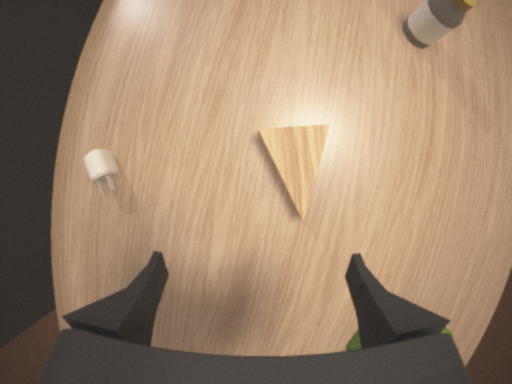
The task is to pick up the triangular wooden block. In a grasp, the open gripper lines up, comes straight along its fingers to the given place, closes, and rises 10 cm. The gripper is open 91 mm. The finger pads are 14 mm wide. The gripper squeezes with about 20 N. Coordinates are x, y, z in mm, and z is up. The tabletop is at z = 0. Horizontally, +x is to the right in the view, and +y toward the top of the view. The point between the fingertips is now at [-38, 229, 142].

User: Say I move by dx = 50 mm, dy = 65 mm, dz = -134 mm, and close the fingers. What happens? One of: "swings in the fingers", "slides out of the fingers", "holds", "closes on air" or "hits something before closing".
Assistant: holds

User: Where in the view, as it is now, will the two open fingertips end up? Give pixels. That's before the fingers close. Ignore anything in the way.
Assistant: [261, 150] and [350, 153]
